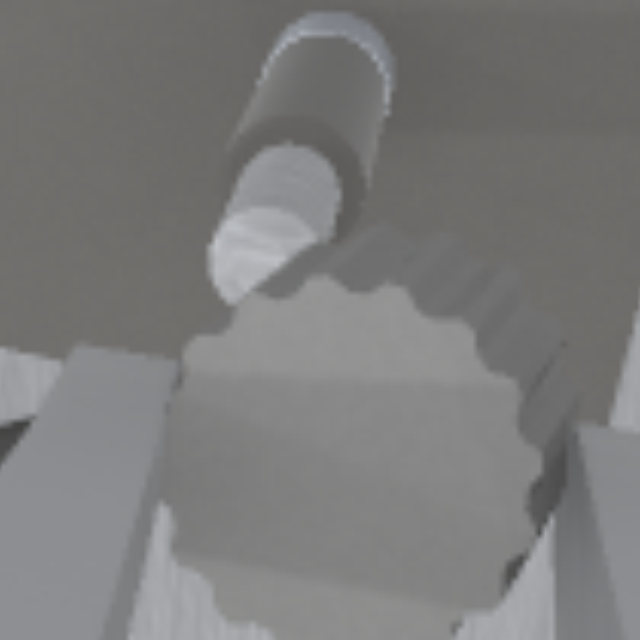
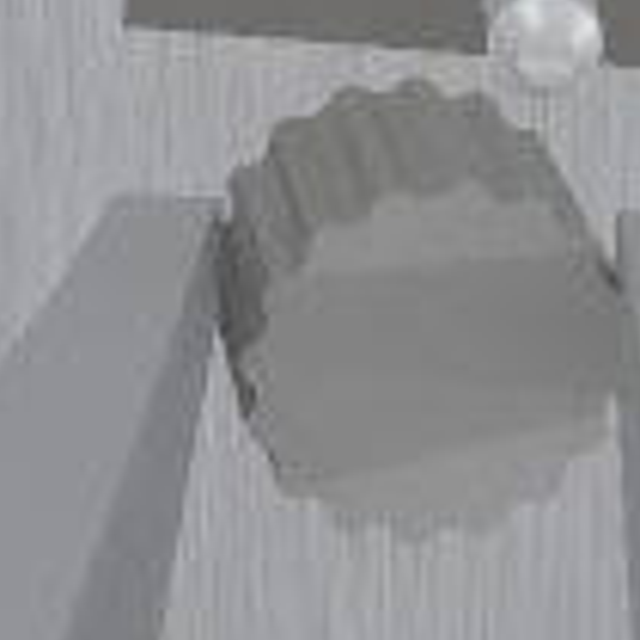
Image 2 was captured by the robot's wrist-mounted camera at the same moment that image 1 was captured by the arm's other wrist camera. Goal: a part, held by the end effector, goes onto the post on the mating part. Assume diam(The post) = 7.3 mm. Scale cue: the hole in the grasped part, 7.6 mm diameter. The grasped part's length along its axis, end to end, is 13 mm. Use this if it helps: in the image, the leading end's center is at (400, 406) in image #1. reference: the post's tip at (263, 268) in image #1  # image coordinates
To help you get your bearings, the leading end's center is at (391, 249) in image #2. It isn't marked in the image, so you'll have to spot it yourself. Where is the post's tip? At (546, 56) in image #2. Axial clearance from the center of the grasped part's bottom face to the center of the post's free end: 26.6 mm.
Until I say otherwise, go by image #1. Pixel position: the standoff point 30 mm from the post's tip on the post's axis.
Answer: (217, 399)
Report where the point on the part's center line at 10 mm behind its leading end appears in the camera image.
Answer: (358, 455)
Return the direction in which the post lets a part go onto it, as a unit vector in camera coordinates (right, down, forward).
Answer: [0.01, -0.18, 0.98]
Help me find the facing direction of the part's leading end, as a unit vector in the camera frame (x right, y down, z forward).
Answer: [0.19, -0.16, 0.97]
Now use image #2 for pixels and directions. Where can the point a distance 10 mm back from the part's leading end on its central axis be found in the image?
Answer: (426, 335)
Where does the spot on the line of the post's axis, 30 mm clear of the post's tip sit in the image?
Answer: (573, 276)
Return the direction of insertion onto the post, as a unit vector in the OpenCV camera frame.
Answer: [-0.04, -0.35, 0.94]
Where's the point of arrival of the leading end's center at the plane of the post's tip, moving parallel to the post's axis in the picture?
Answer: (392, 57)
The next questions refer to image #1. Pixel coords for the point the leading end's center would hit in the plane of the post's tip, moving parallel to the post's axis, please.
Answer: (415, 289)
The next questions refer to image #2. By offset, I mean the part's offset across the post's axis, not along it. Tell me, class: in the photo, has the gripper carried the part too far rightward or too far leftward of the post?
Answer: It has carried it too far leftward.
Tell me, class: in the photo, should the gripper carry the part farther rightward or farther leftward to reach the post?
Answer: It should carry it farther rightward.
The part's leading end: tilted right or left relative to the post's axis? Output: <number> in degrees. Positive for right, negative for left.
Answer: -10
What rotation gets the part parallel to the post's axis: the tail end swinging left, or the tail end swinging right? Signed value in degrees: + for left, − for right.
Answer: 10
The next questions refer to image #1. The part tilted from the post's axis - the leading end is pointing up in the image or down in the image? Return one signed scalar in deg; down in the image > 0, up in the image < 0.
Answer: 1
